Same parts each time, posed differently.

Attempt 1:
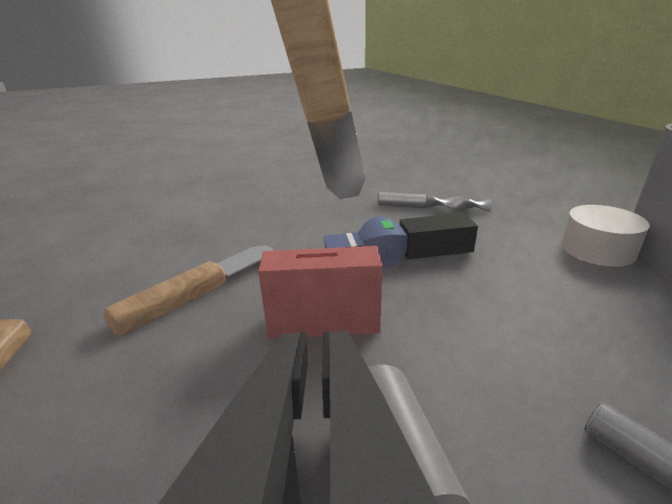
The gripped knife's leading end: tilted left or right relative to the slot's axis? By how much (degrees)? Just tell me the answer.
11 deg right

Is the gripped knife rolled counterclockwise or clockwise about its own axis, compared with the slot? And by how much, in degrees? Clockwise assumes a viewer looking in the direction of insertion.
3 deg clockwise

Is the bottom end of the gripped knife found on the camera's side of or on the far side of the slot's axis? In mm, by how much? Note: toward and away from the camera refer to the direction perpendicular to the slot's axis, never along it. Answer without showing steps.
0.6 mm to the far side

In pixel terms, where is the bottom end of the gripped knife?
[349, 197]

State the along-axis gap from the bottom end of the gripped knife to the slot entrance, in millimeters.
28.8

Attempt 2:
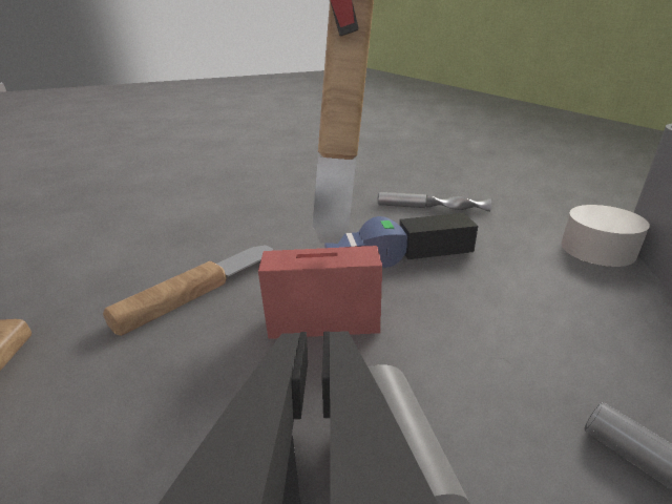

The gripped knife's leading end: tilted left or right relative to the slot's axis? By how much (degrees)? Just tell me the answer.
8 deg left

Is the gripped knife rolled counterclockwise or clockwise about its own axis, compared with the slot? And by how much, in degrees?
9 deg counterclockwise

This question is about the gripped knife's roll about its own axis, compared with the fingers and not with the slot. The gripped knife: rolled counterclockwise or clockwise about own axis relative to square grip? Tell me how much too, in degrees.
7 deg counterclockwise

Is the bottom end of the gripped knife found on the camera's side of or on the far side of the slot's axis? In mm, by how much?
0.4 mm to the camera's side

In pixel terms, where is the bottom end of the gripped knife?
[329, 243]

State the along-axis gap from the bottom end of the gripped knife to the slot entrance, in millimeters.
6.5
